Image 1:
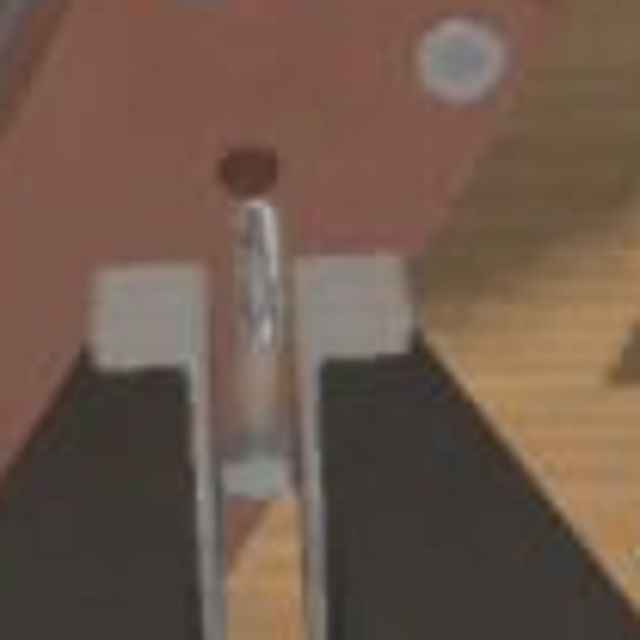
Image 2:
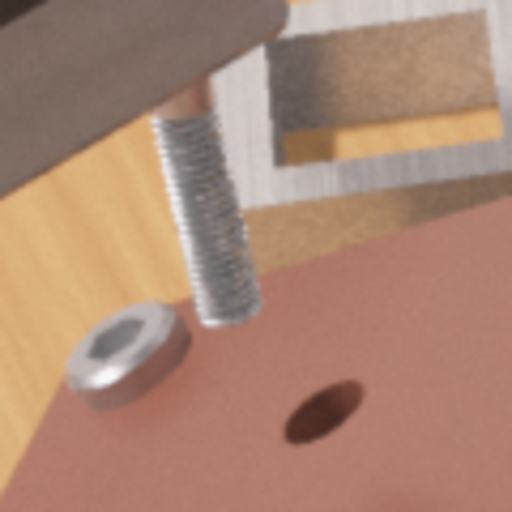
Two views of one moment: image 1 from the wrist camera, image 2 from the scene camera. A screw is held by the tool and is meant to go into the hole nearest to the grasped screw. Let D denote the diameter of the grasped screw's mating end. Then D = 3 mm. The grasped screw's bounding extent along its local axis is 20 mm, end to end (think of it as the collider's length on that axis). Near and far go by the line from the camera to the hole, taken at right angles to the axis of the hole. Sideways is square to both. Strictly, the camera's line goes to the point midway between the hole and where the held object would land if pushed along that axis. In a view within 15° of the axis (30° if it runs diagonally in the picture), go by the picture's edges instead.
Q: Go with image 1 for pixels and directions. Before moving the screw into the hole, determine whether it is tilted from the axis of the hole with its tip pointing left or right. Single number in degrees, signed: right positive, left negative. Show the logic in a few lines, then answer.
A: Tip at (256, 212)
10 mm back along its center line: (256, 340)
If it were straight, that would be at (261, 300)
The difference has a component of 6.7 px left
At about 15.91 px/mm, that's 6.7 / 15.91 = 0.4 mm
Its rear end leans asin(0.4 / 10) = 2° that way, so its tip points right
So: 2

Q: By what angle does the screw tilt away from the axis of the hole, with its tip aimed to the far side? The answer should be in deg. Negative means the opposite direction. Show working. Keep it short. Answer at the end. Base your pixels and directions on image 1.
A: Tip at (256, 212)
10 mm back along its center line: (256, 340)
If it were straight, that would be at (261, 300)
The difference has a component of 46.0 px to the far side
At about 12.88 px/mm, that's 46.0 / 12.88 = 3.6 mm
Its rear end leans asin(3.6 / 10) = 21° that way, so its tip points to the near side
So: -21

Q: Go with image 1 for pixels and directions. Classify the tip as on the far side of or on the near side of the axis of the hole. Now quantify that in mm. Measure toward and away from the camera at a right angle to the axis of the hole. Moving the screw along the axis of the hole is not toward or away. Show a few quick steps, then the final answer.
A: Image 1: tip at (256, 212), hole at (248, 170)
Image 2: tip at (231, 311), hole at (323, 412)
Let g be the gap along the axis, d the offset away from image 1's camera, and s the offset to the right in image 1
s ≈ 0.4 mm
In image 1 it looks 2.8 mm out along the axis: 0.53 g + 0.85 d = 2.8
In image 2 it looks 6.1 mm out along the axis: 0.9 g - 0.08 d + 0.43 s = 6.1
Solving: g = 6.5 mm, d = -0.8 mm
So: 0.8 mm to the near side

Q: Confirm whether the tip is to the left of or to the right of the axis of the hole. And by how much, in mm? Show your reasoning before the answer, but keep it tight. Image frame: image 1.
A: Tip at (256, 212), hole at (248, 170)
Gap along the axis ≈ 6.5 mm
Pushed straight in, it lands at (253, 161)
Its miss has a component of 5.9 px right
Scale that way ≈ 14.5 px/mm
Offset = 5.9 / 14.5 = 0.4 mm
So: 0.4 mm right
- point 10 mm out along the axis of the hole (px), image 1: (252, 252)
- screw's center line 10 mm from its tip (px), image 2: (185, 116)
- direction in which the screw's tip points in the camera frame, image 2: [0.09, 0.83, 0.56]
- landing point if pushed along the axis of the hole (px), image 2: (308, 417)

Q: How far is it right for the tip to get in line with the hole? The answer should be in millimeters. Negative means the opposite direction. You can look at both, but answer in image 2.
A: 0.7

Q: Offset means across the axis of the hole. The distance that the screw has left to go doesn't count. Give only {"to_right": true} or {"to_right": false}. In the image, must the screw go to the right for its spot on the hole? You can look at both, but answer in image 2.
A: {"to_right": true}
